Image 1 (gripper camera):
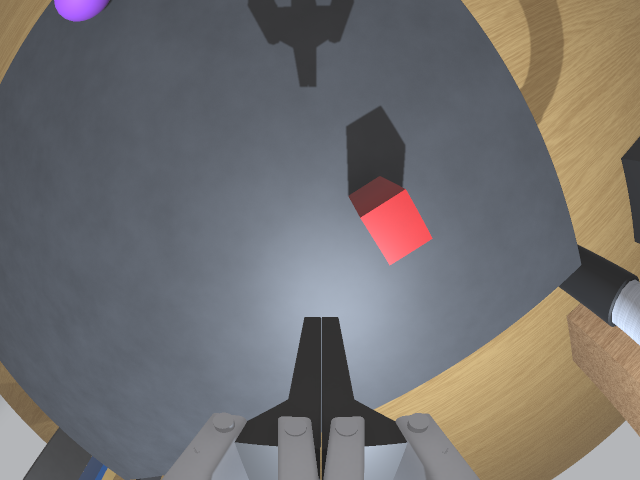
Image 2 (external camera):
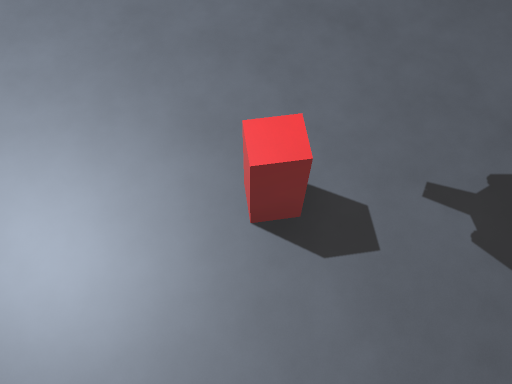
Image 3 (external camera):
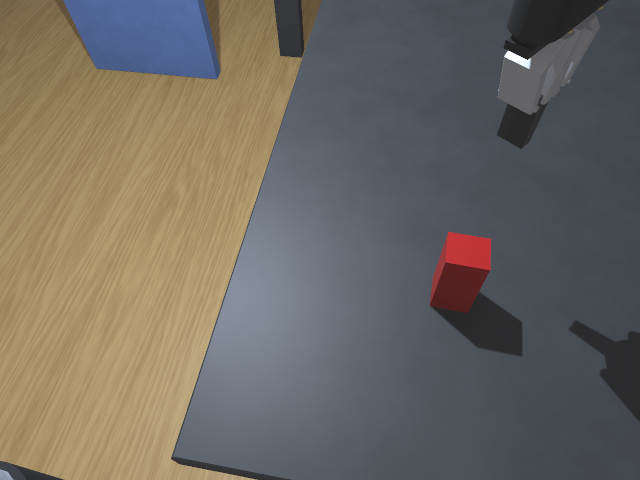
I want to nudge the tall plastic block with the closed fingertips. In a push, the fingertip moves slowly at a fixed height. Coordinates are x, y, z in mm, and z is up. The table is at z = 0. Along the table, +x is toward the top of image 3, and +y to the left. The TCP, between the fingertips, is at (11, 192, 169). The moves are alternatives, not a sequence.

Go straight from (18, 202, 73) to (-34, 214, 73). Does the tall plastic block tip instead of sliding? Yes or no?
Yes

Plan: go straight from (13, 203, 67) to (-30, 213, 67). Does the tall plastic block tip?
Yes.
